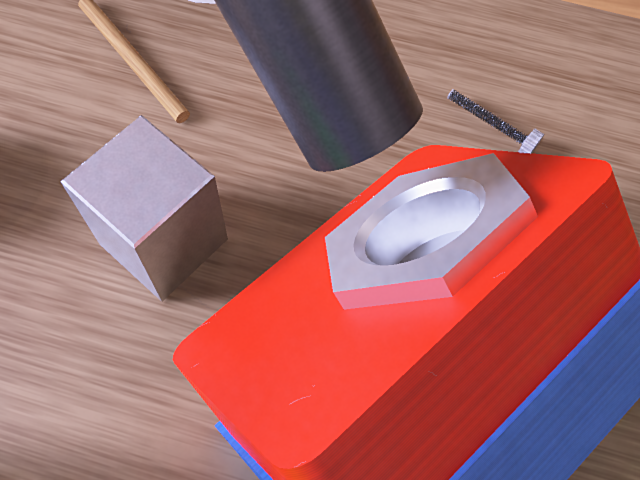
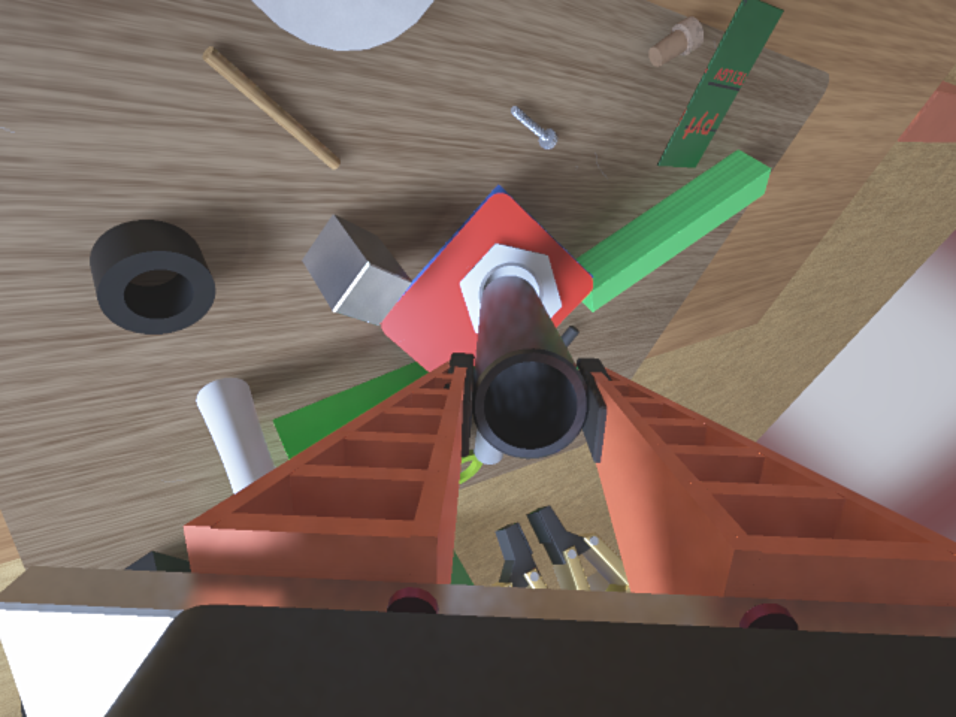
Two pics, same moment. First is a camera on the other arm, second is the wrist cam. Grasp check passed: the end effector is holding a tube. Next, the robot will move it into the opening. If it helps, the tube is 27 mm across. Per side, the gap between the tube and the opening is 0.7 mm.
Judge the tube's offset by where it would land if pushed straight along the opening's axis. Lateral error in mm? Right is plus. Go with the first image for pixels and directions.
-1.7 mm

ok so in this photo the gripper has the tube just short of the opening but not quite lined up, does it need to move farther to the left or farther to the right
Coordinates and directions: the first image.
farther to the right
